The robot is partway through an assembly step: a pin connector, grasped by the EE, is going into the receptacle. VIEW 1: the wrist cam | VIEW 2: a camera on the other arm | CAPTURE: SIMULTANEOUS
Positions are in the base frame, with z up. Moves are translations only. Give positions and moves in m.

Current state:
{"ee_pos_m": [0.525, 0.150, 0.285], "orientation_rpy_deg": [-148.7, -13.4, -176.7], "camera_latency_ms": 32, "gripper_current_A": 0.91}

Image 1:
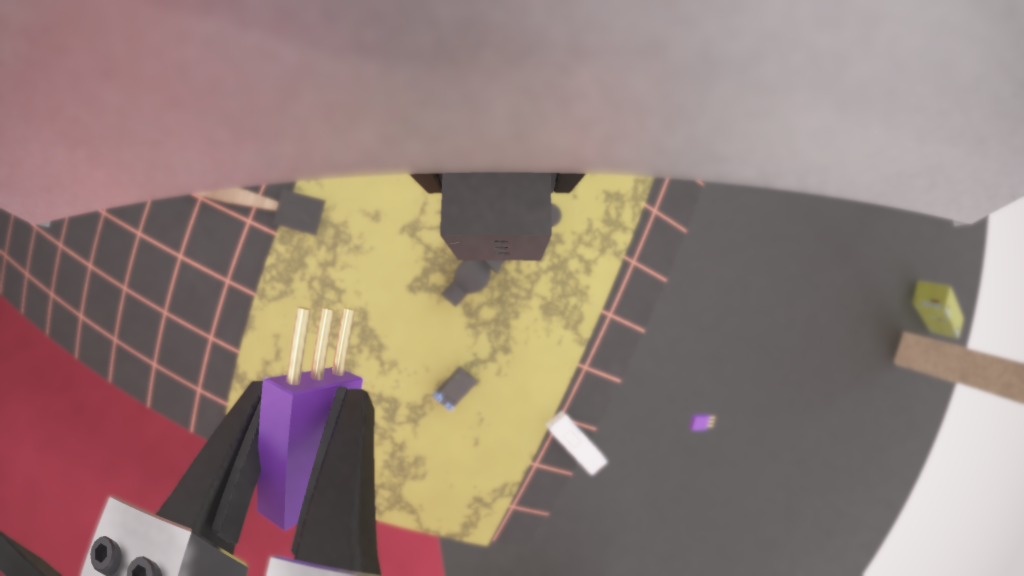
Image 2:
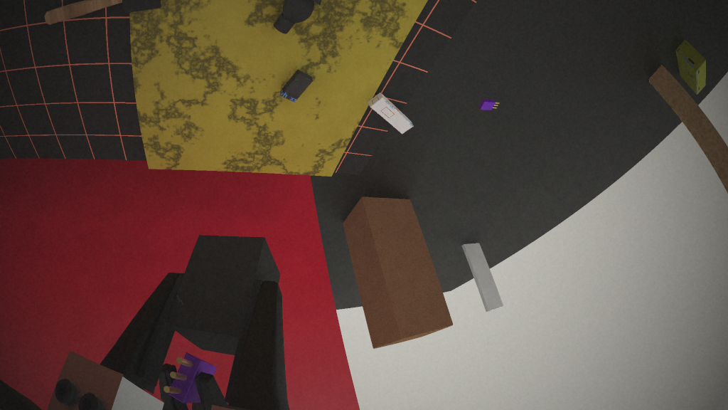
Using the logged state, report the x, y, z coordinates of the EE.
[0.525, 0.150, 0.285]
